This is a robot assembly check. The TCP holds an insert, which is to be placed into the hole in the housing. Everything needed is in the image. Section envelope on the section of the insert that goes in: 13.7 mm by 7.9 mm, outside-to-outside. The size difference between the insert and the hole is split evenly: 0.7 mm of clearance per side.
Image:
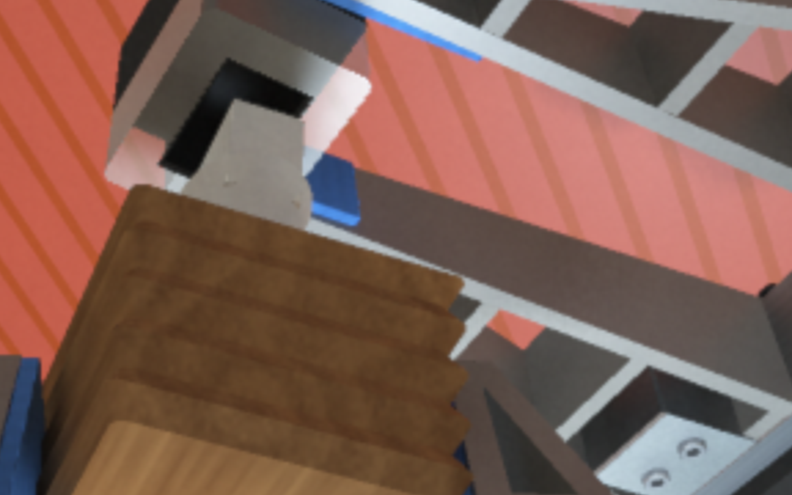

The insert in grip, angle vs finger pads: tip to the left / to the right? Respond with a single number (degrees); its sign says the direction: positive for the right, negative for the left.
3

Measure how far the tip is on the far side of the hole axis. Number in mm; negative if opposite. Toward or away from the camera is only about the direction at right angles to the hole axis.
0.9

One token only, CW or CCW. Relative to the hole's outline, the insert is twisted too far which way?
CCW

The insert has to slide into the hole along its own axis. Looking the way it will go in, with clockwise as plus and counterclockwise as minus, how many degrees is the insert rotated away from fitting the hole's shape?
-8°

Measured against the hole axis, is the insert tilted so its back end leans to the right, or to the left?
left

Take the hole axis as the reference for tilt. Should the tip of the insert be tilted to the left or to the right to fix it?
The tip should be tilted to the left.

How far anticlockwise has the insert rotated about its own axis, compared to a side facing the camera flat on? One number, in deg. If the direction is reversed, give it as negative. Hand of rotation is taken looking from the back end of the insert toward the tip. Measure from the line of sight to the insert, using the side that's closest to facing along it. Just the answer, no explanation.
-17

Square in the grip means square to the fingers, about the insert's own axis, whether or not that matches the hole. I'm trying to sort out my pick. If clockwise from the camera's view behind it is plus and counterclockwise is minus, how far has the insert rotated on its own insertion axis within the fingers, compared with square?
20°

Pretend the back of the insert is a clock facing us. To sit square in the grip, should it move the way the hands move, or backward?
It should move backward, 20°.
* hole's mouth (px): [233, 132]
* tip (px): [246, 151]
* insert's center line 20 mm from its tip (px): [235, 293]
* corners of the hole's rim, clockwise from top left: [228, 63], [307, 99], [237, 195], [163, 163]
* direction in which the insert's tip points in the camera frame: [0.08, -0.80, 0.59]
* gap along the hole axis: 2.0 mm
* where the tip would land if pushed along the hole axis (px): [246, 139]
